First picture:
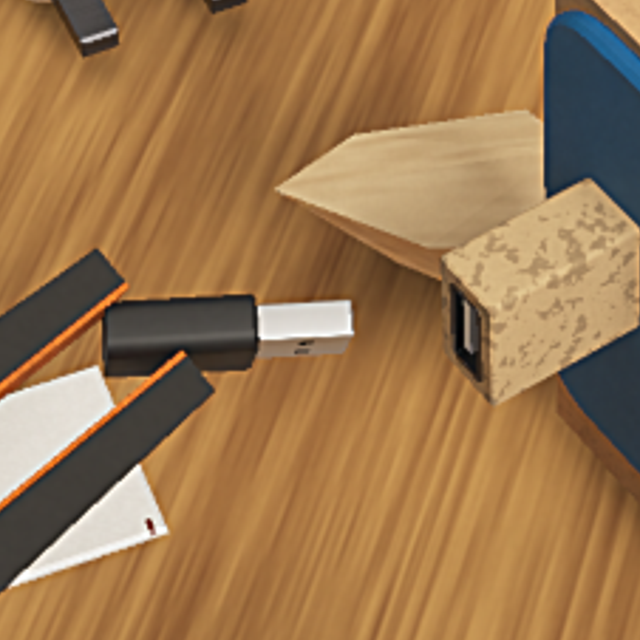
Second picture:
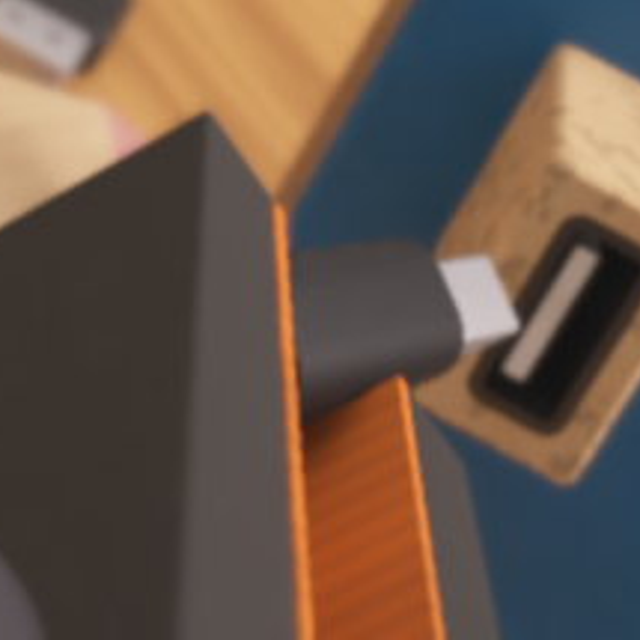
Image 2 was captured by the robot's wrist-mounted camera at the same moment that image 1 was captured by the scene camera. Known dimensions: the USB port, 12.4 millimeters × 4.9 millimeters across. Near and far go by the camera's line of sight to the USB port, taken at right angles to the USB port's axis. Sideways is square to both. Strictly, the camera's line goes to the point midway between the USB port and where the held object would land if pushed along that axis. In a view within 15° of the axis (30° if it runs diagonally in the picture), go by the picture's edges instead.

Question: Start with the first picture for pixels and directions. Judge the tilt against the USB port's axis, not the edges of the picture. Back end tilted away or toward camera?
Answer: away
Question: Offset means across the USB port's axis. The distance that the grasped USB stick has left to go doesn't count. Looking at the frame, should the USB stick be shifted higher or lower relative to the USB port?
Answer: Lower
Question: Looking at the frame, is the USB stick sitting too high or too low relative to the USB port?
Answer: Too high
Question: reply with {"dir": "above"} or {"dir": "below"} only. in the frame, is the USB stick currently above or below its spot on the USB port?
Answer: {"dir": "above"}
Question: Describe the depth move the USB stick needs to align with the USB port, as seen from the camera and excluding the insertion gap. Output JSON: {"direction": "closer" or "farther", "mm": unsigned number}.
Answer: {"direction": "closer", "mm": 5.4}
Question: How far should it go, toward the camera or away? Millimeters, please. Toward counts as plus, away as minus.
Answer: +5.4 mm
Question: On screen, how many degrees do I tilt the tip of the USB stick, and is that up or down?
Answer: 25°, up
